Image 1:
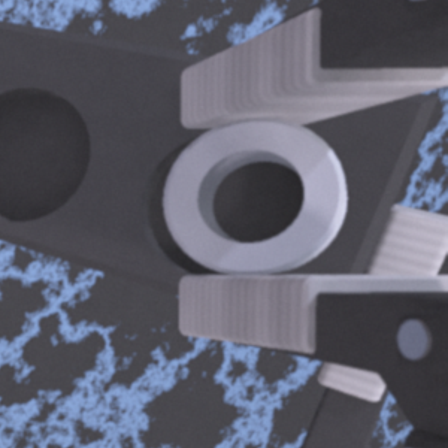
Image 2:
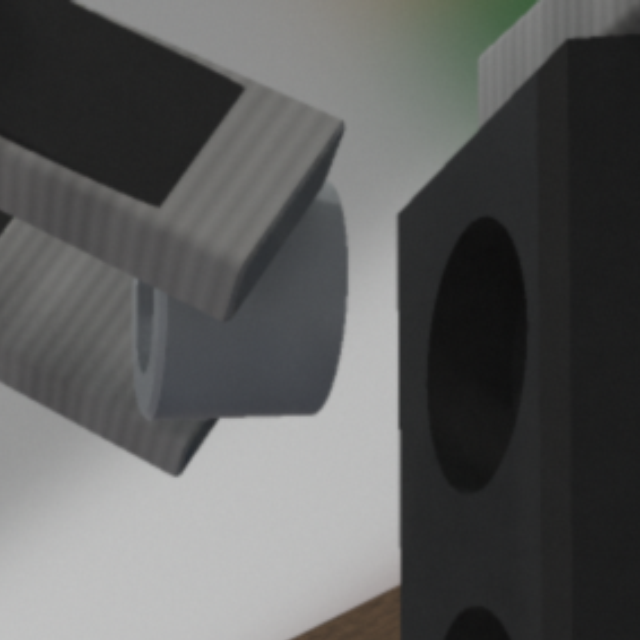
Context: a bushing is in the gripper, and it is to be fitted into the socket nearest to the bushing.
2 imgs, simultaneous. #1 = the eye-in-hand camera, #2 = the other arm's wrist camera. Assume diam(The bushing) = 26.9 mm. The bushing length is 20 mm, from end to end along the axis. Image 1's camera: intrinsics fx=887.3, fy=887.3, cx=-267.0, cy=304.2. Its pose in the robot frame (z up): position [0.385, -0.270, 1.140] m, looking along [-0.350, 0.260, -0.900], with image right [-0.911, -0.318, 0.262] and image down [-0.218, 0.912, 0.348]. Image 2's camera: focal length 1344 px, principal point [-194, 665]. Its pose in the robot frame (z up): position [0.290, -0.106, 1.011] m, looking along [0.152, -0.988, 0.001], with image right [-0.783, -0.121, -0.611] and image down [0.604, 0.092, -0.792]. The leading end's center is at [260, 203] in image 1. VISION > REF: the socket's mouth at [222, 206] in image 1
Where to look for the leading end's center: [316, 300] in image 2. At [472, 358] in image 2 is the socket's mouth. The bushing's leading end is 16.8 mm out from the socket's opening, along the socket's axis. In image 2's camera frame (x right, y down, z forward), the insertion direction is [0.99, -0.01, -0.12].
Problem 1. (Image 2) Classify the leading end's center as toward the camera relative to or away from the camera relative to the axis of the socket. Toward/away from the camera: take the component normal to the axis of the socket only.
Away

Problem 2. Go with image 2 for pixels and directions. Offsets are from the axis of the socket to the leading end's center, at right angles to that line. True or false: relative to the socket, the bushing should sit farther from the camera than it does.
False

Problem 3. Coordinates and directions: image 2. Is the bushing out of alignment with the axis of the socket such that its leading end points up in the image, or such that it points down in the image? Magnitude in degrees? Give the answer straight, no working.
0 degrees
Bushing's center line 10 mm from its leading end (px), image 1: [255, 200]
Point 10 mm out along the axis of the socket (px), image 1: [215, 203]
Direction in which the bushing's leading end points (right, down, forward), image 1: [0.57, -0.04, 0.82]
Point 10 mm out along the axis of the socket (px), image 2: [381, 362]
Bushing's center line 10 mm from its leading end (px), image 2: [229, 303]
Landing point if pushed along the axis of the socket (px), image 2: [465, 293]
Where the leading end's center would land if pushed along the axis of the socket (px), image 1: [267, 208]
